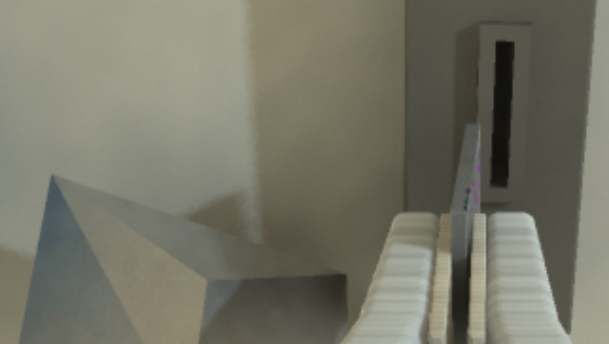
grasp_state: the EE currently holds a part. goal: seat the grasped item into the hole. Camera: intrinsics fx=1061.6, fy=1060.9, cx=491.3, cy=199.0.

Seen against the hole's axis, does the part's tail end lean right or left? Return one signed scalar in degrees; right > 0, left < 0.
-4
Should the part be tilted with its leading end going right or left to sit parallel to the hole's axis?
left
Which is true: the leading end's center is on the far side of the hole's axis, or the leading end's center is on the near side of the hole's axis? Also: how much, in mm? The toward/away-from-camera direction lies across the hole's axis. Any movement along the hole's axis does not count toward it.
11.0 mm to the far side
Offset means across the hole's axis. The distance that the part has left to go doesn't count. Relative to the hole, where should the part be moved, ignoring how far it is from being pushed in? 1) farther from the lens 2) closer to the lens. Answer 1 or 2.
2
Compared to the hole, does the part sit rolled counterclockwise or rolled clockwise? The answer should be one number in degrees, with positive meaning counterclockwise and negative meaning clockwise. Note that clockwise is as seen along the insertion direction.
2
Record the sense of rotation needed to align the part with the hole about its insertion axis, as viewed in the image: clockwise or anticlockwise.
clockwise
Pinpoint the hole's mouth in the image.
[502, 116]
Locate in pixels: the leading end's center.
[473, 193]
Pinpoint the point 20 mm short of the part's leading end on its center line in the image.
[465, 251]
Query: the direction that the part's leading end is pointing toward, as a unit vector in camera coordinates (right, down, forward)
[0.04, -0.42, 0.91]
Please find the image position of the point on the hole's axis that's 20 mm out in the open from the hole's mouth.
[506, 163]
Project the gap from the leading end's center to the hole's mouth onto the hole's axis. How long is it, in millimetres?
4.9 mm
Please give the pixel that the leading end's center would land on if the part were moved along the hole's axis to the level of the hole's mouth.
[473, 181]
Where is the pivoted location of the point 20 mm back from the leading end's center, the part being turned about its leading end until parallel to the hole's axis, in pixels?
[474, 250]
